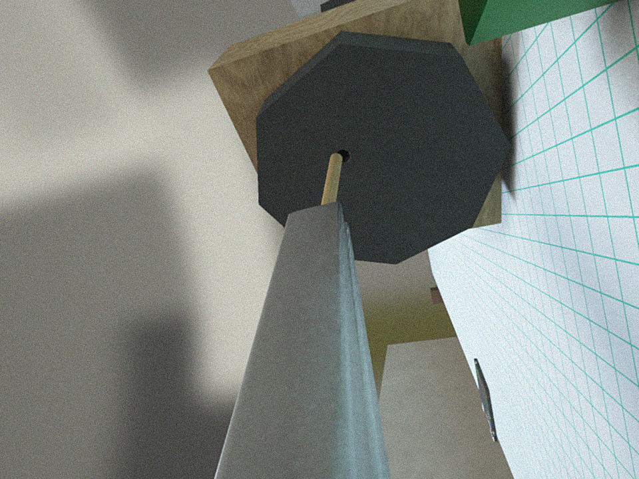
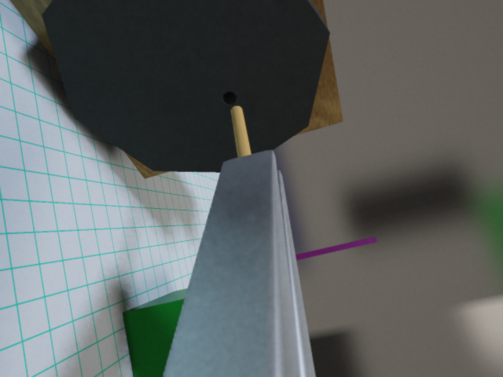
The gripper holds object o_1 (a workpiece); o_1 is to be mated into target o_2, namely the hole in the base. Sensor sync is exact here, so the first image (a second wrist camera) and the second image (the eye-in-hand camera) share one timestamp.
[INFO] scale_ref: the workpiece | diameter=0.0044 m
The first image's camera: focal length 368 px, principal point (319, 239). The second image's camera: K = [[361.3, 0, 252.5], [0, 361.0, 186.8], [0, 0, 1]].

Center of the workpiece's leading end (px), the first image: (336, 158)
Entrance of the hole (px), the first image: (342, 156)
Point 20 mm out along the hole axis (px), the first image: (341, 185)
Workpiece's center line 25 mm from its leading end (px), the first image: (329, 200)
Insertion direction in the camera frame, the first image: [0.06, -0.66, 0.75]
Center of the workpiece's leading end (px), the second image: (236, 111)
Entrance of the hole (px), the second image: (229, 98)
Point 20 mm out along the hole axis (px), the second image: (230, 129)
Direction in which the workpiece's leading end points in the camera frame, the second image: [-0.12, -0.67, 0.73]
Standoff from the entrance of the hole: 6 mm
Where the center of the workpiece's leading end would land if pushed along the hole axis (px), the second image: (236, 103)
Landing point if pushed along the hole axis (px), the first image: (336, 151)

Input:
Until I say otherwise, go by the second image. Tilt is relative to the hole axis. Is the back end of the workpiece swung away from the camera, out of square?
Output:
No

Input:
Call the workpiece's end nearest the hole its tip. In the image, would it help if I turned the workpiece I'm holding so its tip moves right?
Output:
Yes

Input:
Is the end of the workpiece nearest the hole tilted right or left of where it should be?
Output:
left

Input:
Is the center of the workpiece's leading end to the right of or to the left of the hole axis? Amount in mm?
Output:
Right, 2 mm

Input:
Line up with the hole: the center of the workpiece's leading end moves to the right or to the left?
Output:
Left

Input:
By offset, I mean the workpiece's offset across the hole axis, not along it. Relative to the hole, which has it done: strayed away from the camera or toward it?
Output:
away

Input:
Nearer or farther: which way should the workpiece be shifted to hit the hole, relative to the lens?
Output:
Nearer

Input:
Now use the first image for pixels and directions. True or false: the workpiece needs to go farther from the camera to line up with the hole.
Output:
True
